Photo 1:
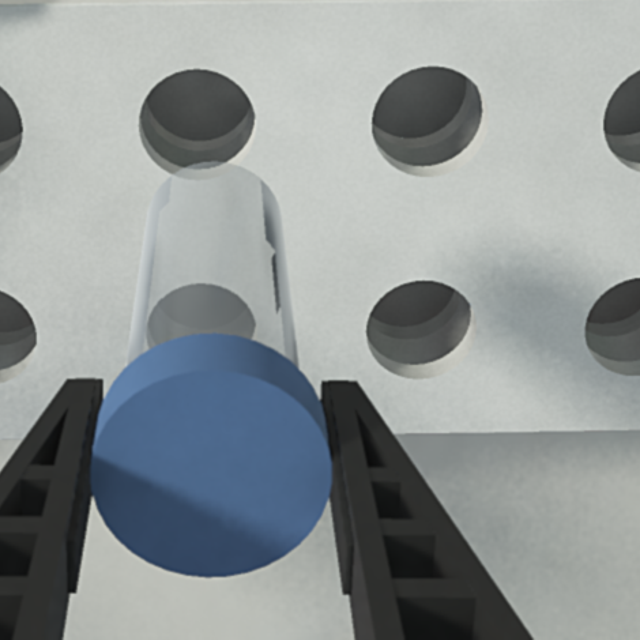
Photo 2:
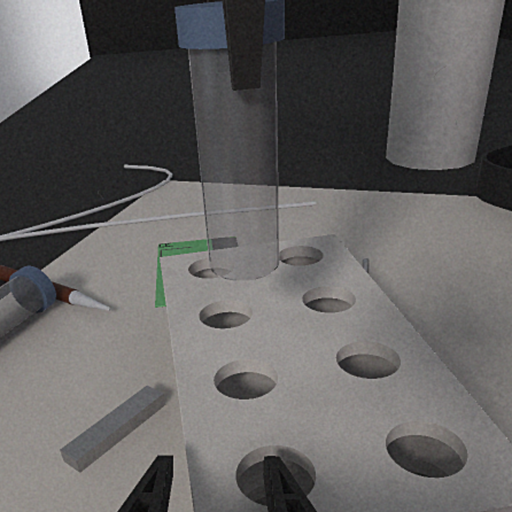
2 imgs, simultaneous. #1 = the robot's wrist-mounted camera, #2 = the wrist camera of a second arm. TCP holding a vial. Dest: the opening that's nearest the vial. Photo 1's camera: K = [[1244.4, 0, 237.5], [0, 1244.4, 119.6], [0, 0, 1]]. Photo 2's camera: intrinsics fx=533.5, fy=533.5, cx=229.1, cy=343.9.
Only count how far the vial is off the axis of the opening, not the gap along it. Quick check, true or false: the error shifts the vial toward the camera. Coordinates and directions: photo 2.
False
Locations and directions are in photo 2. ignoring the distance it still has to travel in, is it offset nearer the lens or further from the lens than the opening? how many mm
further from the lens, 3.7 mm
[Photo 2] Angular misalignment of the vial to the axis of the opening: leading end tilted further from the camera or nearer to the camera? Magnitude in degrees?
0 degrees
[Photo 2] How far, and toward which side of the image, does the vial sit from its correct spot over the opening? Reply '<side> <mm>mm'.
right 1.8mm
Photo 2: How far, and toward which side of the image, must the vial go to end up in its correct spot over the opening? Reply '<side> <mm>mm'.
left 1.8mm
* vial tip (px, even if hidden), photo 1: [214, 222]
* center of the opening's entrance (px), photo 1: [197, 125]
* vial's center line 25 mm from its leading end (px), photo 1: [213, 294]
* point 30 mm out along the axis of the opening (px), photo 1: [194, 183]
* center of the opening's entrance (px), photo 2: [245, 378]
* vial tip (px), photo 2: [244, 266]
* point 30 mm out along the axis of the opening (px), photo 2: [240, 303]
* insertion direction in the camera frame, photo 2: [0.07, 0.82, 0.57]
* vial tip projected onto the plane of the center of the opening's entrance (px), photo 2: [250, 371]
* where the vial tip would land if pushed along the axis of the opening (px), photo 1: [215, 137]
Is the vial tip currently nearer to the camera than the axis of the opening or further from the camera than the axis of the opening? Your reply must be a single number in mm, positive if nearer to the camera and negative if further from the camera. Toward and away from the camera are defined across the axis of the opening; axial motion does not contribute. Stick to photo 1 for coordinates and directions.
-2.2
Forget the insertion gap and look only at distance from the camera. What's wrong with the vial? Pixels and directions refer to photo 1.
Too far from the camera.
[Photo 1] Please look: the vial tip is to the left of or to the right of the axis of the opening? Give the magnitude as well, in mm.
3.5 mm right
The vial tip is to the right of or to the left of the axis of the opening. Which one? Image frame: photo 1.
right
